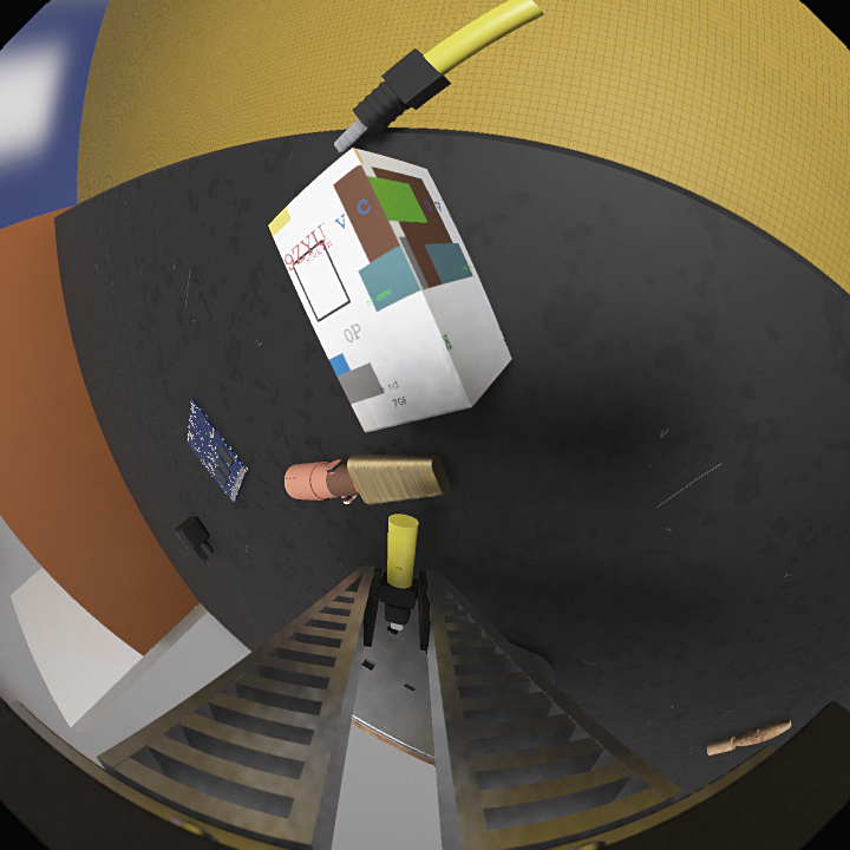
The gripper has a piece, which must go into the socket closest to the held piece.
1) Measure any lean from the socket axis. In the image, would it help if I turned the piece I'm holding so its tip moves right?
No
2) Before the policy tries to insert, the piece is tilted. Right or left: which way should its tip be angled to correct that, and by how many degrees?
Left, 5 degrees
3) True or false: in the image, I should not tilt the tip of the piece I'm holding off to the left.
False
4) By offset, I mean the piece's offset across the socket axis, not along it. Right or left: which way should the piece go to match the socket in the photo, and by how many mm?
Left, 2 mm
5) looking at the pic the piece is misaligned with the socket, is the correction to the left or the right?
to the left
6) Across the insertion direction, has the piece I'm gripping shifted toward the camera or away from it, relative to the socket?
It has shifted toward the camera.
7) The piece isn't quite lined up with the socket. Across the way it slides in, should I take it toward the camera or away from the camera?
away
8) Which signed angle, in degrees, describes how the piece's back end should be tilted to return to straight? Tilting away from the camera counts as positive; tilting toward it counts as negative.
-5°
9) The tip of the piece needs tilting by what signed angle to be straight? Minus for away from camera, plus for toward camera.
-5°
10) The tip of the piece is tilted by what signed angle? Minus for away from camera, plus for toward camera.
+5°
